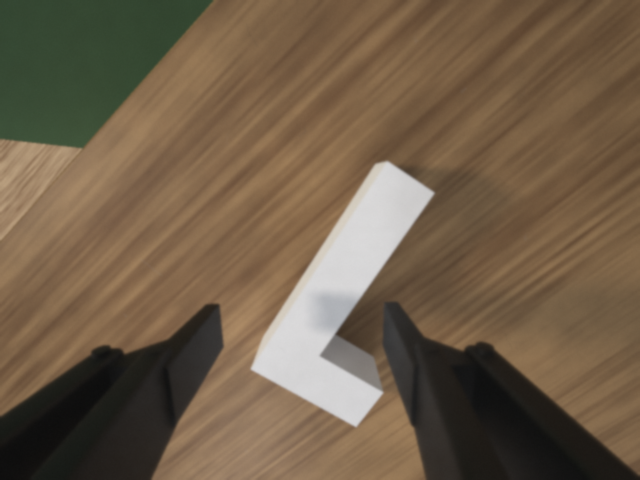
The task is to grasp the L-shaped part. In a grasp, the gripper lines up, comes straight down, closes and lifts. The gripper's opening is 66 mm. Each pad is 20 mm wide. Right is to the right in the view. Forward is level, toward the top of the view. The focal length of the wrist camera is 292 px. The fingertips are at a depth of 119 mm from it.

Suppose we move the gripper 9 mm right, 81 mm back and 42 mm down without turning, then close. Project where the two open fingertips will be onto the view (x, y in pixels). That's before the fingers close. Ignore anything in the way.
[270, 411] and [378, 411]

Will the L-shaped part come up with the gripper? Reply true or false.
false

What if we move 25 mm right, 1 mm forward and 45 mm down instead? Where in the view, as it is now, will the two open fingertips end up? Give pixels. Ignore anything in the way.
[294, 283] and [413, 282]

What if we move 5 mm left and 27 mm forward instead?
[203, 263] and [372, 260]
